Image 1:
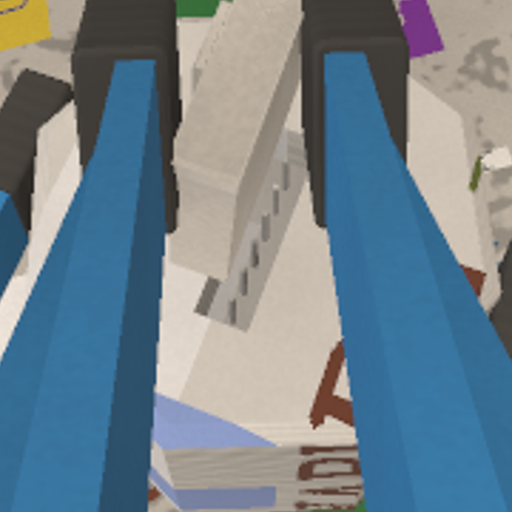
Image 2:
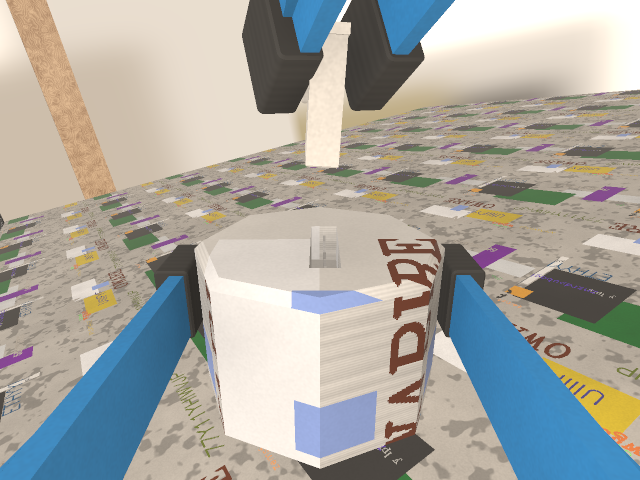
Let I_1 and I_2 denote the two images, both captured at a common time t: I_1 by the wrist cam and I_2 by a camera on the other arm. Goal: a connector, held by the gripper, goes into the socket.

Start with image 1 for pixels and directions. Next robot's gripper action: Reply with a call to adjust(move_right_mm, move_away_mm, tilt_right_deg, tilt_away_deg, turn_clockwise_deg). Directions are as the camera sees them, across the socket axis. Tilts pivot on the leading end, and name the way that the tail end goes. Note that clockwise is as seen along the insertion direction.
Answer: adjust(2.4, 2.5, -4, -1, 2)
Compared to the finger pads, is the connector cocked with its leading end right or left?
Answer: Left
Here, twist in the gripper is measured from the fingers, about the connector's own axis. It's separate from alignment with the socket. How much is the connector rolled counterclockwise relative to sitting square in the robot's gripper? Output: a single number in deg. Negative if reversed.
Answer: -21
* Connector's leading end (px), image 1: (239, 164)
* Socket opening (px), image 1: (259, 222)
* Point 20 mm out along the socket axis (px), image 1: (259, 156)
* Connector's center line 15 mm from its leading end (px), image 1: (246, 102)
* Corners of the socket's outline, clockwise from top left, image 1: (271, 123), (320, 140), (247, 332), (193, 312)
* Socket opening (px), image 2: (324, 244)
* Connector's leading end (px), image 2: (319, 157)
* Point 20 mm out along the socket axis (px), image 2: (324, 168)
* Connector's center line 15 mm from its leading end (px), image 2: (323, 89)
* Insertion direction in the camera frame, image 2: [0.00, 0.93, 0.36]
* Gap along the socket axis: 23.2 mm
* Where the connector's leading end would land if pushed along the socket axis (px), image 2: (319, 249)
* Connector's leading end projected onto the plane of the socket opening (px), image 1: (242, 240)
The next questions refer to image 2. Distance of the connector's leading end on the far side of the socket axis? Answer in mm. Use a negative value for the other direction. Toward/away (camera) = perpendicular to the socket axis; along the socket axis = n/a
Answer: -3.2
